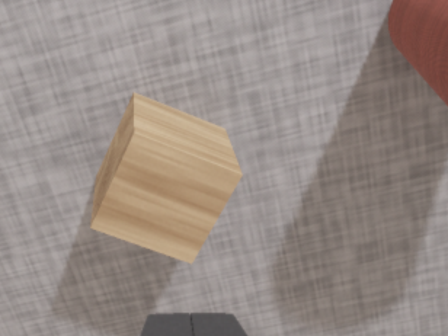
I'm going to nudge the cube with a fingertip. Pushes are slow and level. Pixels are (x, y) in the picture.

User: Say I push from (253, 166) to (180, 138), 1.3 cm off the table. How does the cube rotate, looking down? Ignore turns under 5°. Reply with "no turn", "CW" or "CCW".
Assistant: CCW
